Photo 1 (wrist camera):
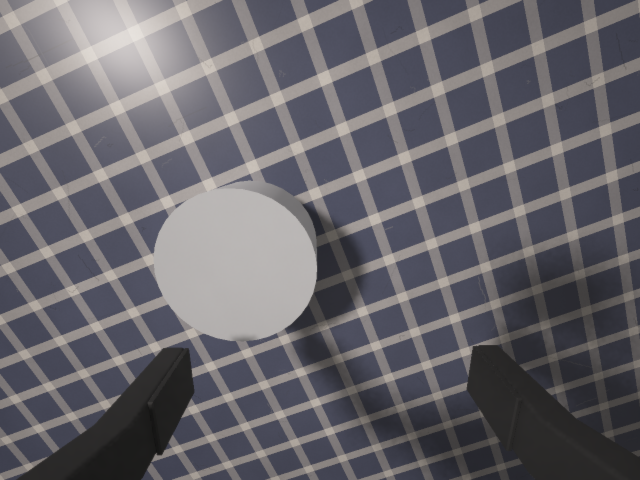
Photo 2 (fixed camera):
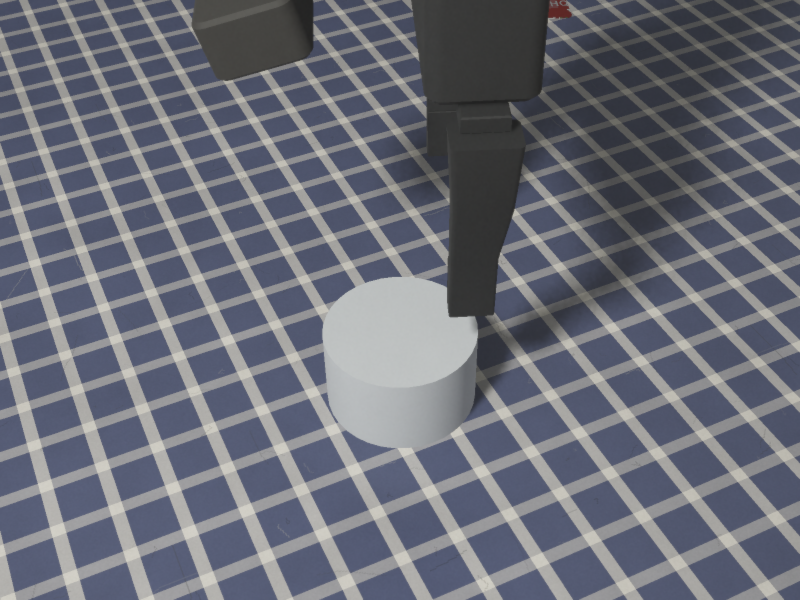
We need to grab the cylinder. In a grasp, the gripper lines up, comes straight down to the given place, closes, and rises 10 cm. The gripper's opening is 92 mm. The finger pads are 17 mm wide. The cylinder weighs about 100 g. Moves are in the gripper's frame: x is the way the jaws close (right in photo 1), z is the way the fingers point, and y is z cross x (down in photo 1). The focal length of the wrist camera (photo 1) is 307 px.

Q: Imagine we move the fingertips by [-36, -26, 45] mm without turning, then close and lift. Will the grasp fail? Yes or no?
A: No

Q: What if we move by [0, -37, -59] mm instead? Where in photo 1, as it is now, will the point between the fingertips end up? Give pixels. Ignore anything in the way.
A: [360, 433]

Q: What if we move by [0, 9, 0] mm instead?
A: [331, 390]

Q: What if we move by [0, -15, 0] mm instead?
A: [332, 329]

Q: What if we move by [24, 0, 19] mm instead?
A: [388, 336]

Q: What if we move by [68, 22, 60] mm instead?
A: [450, 328]

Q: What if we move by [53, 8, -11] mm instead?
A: [507, 415]
